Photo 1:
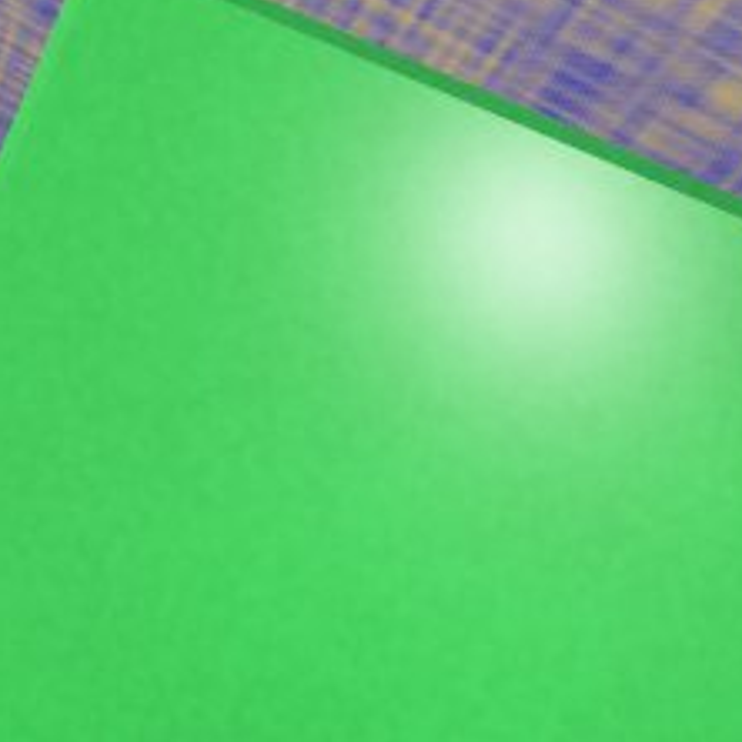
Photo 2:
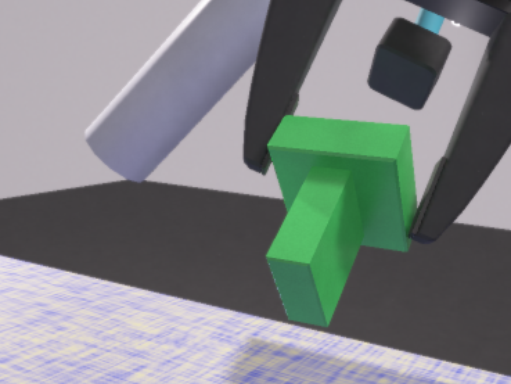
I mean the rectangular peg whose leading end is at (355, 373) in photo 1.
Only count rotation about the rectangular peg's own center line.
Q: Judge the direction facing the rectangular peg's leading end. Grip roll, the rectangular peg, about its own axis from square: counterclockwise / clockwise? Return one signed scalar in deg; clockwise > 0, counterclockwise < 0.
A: -25

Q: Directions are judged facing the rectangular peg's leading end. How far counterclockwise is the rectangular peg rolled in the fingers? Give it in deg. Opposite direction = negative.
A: 25

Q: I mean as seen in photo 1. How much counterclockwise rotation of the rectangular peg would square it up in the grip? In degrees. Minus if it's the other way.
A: 25

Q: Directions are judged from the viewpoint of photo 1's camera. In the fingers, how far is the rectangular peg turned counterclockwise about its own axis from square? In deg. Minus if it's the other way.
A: -25
